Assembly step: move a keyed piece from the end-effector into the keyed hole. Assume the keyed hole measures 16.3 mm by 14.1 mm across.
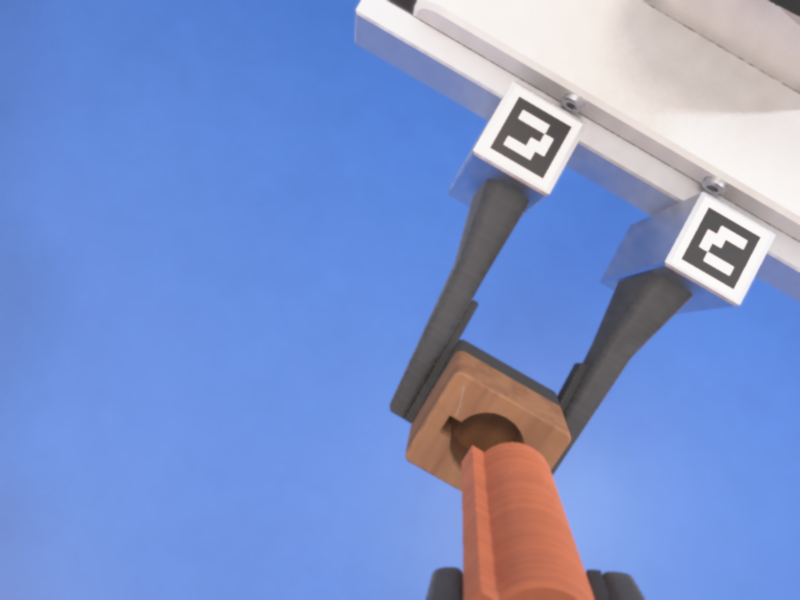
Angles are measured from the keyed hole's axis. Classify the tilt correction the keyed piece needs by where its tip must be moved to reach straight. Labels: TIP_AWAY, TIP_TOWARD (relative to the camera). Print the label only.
TIP_TOWARD

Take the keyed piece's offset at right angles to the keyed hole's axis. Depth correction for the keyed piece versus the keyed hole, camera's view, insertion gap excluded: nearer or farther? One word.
nearer

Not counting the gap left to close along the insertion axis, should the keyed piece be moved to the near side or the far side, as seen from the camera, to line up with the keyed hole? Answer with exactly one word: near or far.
near

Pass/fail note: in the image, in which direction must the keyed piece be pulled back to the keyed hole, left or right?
Left

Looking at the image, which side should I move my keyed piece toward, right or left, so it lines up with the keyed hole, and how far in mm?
Left, 4 mm

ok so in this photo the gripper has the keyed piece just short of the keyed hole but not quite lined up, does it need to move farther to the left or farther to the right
farther to the left
